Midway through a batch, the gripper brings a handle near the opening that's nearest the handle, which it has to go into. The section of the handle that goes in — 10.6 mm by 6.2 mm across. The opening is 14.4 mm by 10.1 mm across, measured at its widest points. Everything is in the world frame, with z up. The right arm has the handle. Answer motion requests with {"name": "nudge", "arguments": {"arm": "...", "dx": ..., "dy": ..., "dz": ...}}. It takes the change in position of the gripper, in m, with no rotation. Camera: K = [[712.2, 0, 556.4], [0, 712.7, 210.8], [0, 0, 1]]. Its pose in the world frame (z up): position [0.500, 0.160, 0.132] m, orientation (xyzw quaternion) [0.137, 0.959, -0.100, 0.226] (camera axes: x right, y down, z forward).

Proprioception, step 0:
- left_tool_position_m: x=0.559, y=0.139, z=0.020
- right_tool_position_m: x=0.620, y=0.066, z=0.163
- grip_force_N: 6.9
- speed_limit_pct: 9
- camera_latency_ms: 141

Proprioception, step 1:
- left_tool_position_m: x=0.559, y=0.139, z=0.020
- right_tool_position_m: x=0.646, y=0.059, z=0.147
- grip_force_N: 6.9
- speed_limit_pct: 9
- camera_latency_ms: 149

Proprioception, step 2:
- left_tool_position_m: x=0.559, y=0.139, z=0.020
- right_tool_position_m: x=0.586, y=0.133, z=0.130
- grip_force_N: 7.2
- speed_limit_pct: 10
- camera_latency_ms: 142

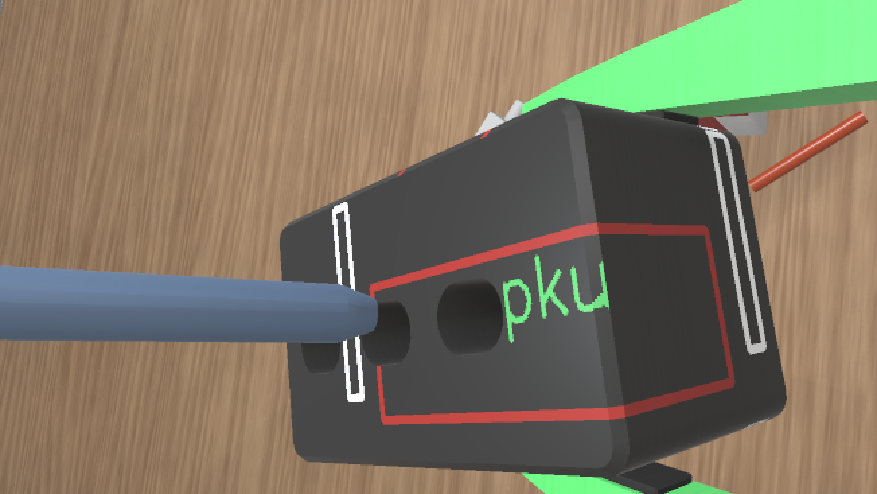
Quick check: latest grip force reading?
7.2 N
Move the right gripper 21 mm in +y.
{"name": "nudge", "arguments": {"arm": "right", "dx": 0.000, "dy": 0.021, "dz": 0.000}}
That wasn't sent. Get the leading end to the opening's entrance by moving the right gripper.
{"name": "nudge", "arguments": {"arm": "right", "dx": 0.000, "dy": 0.000, "dz": -0.019}}
